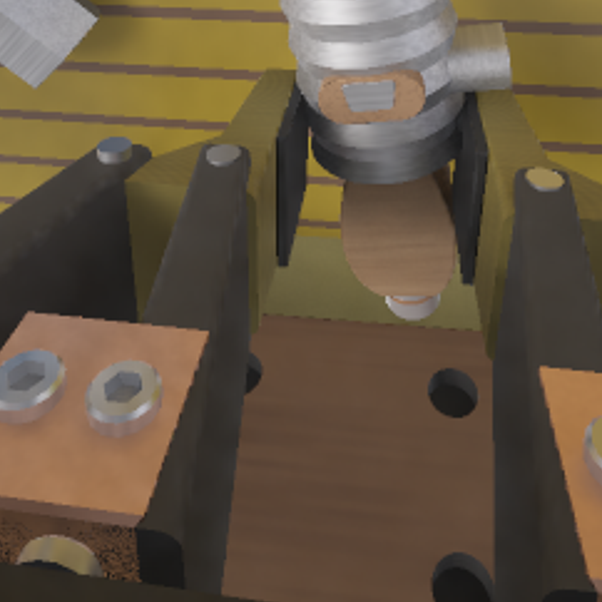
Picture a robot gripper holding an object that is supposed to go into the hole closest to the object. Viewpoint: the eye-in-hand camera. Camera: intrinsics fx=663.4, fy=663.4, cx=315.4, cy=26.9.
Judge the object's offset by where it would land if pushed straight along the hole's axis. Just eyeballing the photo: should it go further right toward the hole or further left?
It should go further right.
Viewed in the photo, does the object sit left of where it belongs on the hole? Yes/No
Yes
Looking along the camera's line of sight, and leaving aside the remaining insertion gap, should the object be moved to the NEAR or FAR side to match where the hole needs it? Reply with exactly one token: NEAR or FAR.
NEAR
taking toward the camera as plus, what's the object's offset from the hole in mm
-1.7 mm
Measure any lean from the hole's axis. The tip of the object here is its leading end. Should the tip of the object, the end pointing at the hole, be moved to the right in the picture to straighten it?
No
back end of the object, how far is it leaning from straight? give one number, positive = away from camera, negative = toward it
+5°
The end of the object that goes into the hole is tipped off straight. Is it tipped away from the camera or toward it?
toward
